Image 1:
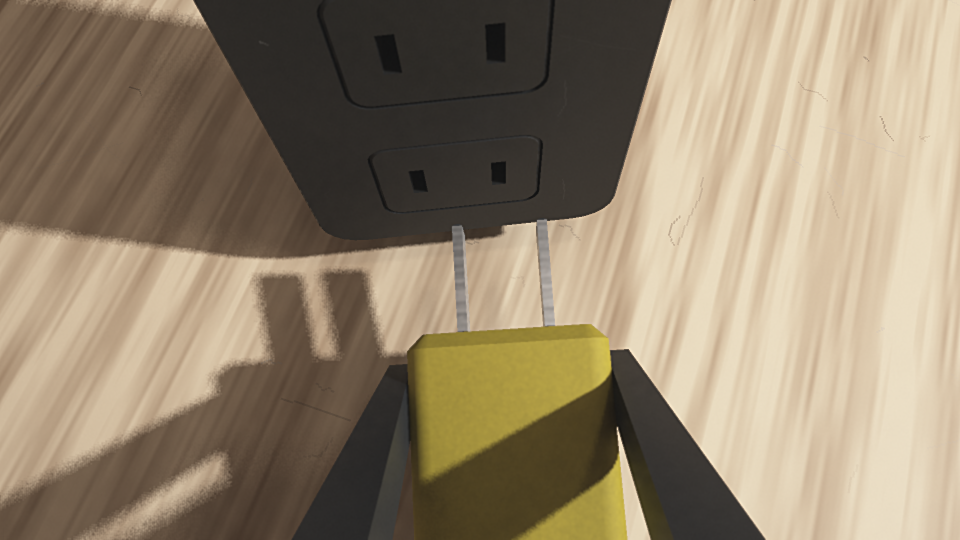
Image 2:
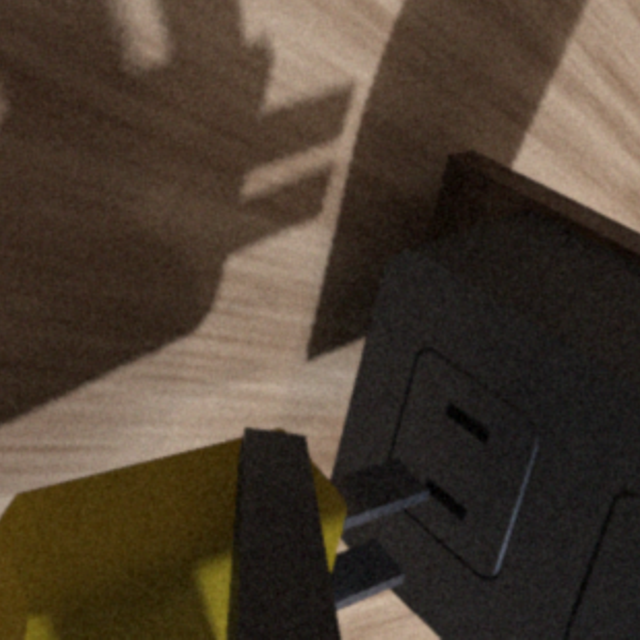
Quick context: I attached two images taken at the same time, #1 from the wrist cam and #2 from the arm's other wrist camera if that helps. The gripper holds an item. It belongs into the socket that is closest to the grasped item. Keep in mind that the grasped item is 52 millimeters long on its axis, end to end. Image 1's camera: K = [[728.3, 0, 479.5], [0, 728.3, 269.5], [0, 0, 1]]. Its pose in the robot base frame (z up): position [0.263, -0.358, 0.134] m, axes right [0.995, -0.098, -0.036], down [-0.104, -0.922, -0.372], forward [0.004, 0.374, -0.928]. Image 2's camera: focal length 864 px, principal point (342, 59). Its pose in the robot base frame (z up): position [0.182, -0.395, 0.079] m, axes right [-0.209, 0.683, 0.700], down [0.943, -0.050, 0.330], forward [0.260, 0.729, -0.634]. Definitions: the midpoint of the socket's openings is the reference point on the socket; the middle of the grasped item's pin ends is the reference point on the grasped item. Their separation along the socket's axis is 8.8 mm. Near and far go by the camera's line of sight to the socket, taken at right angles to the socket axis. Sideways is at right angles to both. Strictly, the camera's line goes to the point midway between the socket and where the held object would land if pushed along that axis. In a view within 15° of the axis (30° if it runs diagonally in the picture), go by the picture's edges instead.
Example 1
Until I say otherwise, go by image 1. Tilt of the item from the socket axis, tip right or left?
right

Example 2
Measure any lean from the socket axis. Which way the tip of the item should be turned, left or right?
It should be turned to the left.

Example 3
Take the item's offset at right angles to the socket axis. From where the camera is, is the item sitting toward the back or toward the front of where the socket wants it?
back

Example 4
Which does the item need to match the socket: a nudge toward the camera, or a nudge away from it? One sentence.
It needs a nudge toward the camera.

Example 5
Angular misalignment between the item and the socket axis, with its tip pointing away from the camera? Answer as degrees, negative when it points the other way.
-10

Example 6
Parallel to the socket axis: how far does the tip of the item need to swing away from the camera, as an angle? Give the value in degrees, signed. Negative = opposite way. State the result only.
10
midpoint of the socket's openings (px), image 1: (458, 177)
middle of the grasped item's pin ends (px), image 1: (499, 225)
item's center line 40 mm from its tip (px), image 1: (517, 496)
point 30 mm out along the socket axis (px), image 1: (476, 362)
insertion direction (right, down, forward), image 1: [-0.10, -0.92, 0.37]
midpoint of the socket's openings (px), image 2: (455, 461)
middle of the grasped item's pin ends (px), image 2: (402, 519)
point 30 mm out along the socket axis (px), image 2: (296, 566)
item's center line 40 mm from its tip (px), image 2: (111, 626)
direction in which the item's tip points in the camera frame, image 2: [0.79, 0.05, 0.61]
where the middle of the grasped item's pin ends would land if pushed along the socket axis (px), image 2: (442, 491)
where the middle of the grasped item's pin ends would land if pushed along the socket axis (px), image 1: (493, 176)
